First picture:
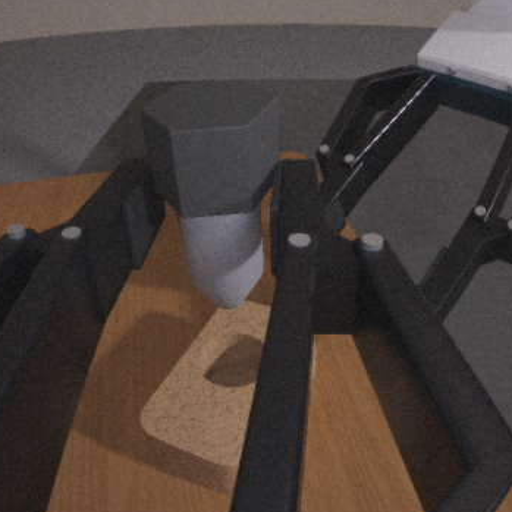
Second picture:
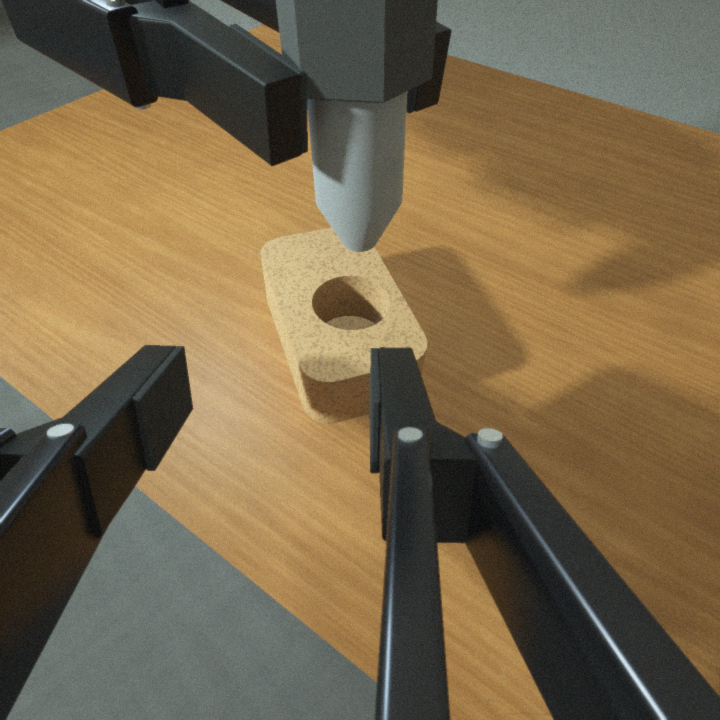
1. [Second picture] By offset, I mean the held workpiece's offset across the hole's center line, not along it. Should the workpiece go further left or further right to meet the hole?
left

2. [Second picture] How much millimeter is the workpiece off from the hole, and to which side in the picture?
2.5 mm to the right

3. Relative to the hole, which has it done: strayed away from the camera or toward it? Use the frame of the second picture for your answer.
toward

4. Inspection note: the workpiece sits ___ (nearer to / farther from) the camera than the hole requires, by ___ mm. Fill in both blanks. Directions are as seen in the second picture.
Nearer to, 2.9 mm

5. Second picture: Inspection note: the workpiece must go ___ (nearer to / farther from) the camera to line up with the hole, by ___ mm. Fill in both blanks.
Farther from, 2.9 mm

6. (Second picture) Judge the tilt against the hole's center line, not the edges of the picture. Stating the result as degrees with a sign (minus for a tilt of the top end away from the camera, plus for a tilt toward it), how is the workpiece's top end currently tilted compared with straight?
-3°

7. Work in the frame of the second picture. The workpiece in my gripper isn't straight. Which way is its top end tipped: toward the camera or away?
Away from the camera.

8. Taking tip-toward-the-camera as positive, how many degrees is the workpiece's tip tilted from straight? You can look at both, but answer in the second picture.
3 degrees

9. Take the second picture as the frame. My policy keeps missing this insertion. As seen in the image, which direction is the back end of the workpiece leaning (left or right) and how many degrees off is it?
Left, 3 degrees

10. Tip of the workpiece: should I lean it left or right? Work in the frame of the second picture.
Left.
